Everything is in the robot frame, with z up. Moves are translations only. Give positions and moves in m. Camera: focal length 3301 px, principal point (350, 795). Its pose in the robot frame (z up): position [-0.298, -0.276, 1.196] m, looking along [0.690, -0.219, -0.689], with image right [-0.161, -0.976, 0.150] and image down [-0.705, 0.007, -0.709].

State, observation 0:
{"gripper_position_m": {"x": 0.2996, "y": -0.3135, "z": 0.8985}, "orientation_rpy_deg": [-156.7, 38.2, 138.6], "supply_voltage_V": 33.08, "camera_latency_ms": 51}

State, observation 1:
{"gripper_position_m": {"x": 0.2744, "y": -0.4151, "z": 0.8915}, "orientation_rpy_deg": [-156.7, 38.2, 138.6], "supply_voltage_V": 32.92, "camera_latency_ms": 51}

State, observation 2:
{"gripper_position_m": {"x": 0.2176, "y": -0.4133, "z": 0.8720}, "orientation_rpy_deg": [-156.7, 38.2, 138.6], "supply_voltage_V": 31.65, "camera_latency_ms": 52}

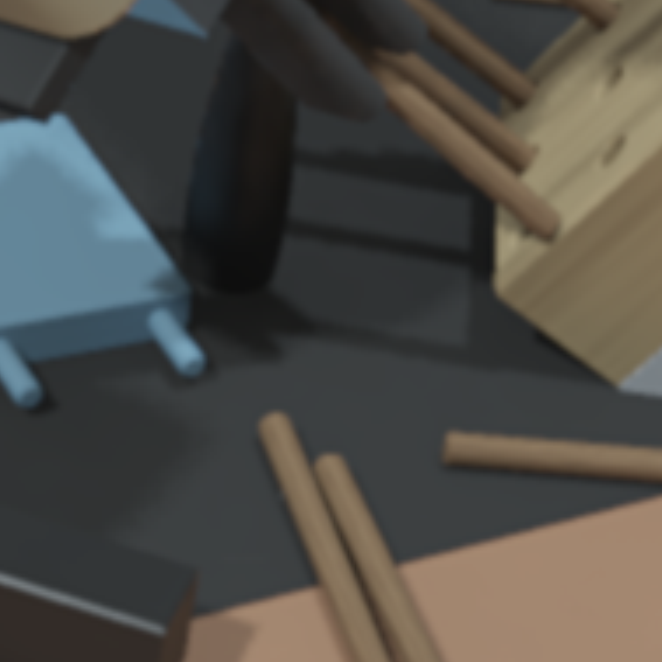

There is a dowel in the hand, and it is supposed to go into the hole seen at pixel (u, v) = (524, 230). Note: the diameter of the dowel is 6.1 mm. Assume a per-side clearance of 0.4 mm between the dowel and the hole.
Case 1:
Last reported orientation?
[-156.7, 38.2, 138.6]
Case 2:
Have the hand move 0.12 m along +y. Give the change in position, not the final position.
{"x": 0.0000, "y": 0.1200, "z": 0.0000}
